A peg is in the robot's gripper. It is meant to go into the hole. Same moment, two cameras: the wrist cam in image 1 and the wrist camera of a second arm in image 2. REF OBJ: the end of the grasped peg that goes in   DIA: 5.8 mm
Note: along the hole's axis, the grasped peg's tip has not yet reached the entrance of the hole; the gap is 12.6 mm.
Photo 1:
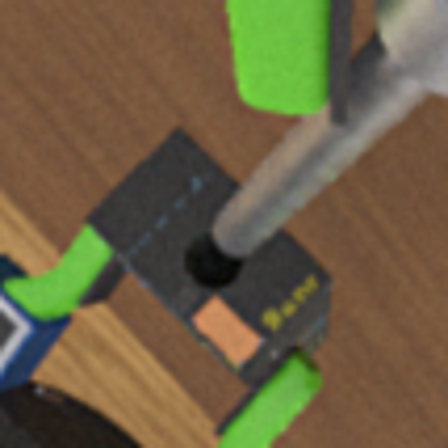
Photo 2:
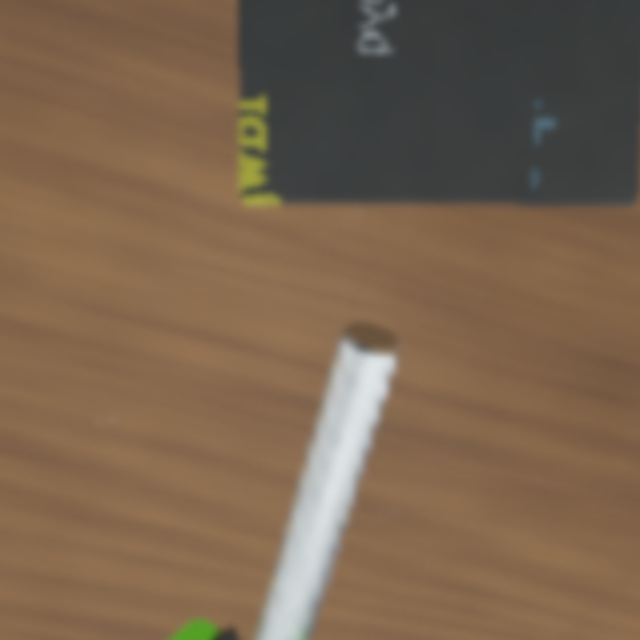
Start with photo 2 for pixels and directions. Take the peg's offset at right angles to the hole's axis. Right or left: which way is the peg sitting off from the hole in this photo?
left

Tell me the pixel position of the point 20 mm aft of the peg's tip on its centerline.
(319, 513)

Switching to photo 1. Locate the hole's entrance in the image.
(214, 260)

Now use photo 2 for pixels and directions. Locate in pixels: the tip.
(372, 335)

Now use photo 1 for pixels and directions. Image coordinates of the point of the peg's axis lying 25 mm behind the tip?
(299, 167)

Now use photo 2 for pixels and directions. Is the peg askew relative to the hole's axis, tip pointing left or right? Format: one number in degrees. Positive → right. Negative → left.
15

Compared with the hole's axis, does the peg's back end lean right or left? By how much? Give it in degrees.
left, 15°

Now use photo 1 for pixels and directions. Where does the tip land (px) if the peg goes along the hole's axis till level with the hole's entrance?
(244, 257)

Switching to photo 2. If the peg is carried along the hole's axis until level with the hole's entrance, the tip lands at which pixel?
(373, 194)

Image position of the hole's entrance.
(407, 196)

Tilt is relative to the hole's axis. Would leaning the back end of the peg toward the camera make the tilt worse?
No

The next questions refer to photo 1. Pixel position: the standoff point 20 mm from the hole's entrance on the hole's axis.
(194, 217)

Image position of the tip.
(236, 233)

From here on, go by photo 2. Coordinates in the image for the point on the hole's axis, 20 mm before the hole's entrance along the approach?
(403, 426)
